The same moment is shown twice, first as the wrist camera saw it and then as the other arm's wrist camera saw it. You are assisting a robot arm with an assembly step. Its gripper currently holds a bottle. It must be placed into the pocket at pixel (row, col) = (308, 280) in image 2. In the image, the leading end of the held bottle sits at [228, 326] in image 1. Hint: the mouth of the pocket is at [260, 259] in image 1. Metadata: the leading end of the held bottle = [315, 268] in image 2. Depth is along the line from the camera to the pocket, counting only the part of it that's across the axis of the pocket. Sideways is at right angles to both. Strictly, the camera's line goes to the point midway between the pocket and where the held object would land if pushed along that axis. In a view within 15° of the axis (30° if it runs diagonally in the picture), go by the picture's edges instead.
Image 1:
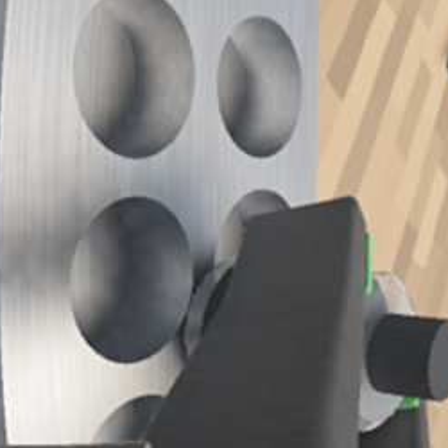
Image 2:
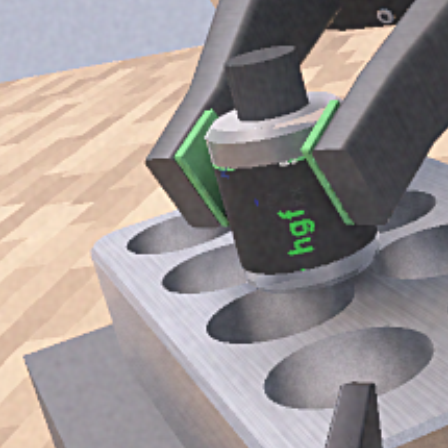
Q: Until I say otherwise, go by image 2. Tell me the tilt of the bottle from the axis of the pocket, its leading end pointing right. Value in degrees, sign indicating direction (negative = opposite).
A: 0
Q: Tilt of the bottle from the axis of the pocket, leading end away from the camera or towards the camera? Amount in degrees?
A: 0°
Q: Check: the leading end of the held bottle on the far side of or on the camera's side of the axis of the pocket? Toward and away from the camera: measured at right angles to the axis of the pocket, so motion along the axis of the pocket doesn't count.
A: Far side
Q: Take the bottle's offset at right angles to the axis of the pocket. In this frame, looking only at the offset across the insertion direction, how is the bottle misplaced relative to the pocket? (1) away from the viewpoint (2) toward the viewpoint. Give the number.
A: 1
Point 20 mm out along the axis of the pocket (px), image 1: [339, 268]
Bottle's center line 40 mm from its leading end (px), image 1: [402, 355]
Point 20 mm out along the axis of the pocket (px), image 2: [256, 220]
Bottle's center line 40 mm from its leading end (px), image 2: [269, 95]
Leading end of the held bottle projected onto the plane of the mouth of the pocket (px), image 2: [316, 273]
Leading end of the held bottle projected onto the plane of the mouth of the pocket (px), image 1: [223, 325]
